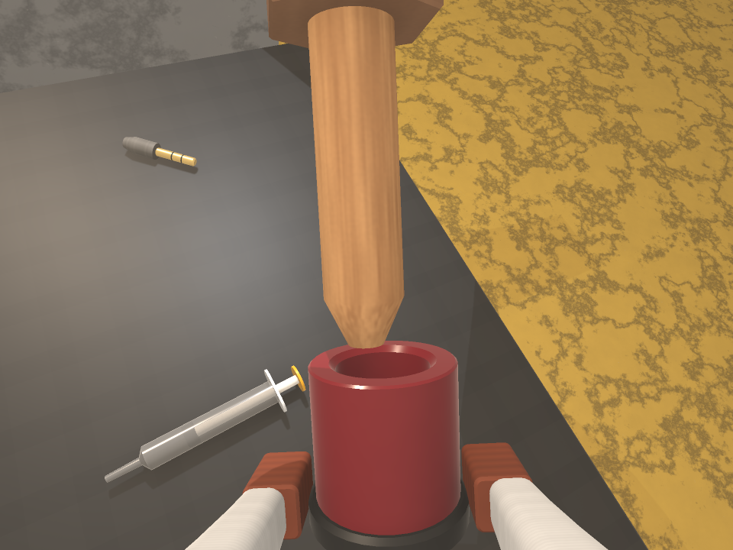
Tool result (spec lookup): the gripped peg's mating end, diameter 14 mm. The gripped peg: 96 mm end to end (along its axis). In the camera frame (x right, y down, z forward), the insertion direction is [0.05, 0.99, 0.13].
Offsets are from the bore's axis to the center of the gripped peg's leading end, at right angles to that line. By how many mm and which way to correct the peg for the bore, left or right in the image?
2.8 mm right
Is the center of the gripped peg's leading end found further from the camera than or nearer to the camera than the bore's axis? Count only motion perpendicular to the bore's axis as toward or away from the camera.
Nearer
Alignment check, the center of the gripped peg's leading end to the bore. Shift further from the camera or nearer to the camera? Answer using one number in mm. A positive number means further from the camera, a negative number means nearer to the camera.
+2.9
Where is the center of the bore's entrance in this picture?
[382, 359]
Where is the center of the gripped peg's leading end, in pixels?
[366, 343]
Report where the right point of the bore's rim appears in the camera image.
[429, 357]
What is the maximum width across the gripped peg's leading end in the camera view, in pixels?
36 px
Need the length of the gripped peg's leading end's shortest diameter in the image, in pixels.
10 px
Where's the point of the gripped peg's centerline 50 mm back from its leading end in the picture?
[351, 43]
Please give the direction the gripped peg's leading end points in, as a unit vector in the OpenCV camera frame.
[0.05, 0.99, 0.13]
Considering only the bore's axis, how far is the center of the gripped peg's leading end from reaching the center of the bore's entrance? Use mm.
4.0 mm
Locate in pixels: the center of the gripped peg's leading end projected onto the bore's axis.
[381, 338]
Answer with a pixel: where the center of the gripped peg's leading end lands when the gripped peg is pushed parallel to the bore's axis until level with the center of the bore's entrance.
[367, 365]
